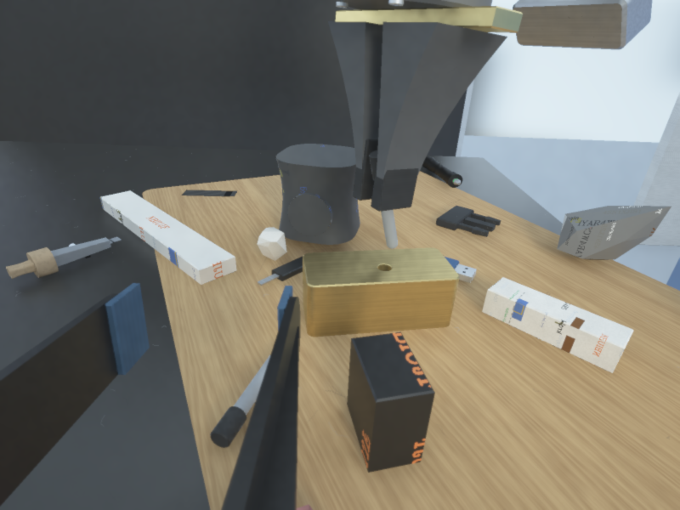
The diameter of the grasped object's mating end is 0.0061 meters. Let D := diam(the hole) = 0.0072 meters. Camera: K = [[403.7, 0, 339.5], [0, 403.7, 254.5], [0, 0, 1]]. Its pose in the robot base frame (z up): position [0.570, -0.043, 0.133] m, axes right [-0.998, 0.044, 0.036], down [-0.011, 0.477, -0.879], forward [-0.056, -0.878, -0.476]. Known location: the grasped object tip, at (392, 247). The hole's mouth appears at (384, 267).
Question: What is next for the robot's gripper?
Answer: Tilt the grasped object's tail end 13° right and 9° away from the camera, pivoting on its leading end. Shift the grasped object 3 mm left and 11 mm toward the camera. Then slide it straight in.
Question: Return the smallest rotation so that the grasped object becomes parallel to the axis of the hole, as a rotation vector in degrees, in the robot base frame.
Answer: [6, -14, 0]
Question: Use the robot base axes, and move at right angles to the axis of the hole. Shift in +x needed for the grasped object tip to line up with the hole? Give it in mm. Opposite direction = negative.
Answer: 5
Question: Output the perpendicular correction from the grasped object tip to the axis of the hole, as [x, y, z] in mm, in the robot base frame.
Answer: [5.2, 10.0, 0.0]
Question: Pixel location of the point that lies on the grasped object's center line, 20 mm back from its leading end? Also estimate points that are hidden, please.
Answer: (387, 215)
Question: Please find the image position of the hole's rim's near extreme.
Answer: (384, 270)
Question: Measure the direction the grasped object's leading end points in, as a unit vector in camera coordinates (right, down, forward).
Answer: [0.20, 0.80, 0.57]
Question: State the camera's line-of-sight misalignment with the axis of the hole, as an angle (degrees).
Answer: 60°
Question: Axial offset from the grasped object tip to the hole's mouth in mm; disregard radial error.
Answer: 6 mm
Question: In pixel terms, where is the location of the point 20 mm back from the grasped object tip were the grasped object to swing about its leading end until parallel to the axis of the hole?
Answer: (396, 212)
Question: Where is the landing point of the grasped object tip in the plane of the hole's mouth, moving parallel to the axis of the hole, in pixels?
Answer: (391, 258)
